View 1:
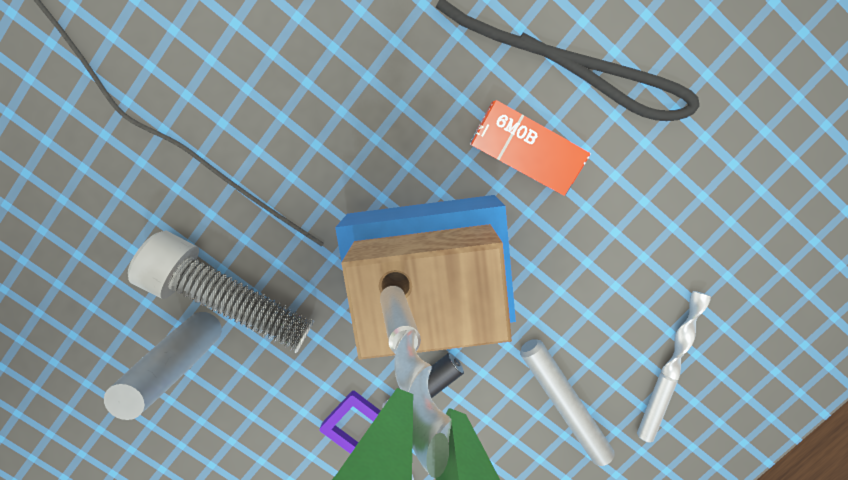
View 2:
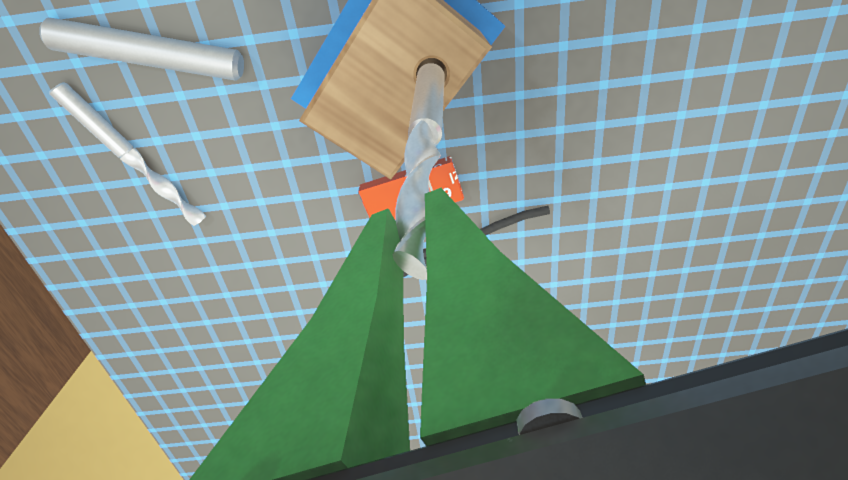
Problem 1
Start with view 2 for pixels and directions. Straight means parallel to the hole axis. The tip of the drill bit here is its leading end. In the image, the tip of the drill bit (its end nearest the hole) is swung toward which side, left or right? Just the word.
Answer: right
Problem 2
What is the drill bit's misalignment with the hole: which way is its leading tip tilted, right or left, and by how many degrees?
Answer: Right, 5 degrees
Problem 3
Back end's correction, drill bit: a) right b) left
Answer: a
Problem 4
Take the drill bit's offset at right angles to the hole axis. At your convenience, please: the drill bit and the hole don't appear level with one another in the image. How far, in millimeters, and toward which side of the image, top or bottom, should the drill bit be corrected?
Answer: Toward the bottom, 1.5 mm
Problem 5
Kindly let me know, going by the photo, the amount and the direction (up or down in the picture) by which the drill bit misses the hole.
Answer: Up, 1.5 mm
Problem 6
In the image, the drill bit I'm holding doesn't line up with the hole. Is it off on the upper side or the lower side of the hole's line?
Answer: upper
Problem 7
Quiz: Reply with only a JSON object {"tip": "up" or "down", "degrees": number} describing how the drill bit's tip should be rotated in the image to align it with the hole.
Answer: {"tip": "down", "degrees": 8}
